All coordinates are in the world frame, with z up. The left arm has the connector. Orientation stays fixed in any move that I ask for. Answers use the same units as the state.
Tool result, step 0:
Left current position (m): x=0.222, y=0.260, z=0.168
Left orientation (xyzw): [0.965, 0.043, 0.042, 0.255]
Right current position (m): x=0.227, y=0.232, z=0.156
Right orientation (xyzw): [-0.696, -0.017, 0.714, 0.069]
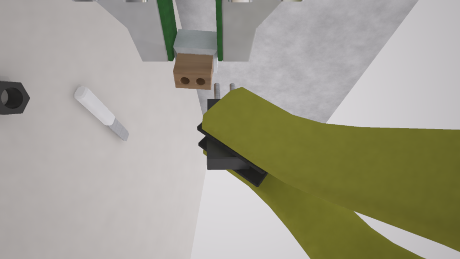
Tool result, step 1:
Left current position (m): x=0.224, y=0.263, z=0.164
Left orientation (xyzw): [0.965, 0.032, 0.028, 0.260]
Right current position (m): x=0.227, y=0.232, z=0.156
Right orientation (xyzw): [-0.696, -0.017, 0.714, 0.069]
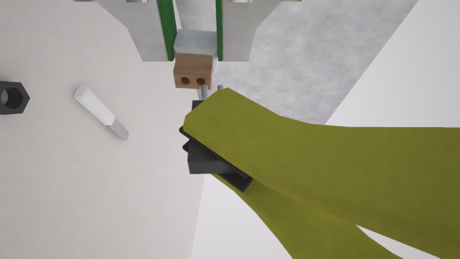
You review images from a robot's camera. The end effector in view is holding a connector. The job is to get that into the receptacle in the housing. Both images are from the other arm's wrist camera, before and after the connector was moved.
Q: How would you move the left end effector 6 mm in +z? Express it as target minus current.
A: x=0.000, y=0.000, z=0.006
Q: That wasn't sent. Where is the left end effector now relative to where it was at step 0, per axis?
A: x=0.002, y=0.003, z=-0.004
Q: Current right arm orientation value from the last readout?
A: [-0.696, -0.017, 0.714, 0.069]
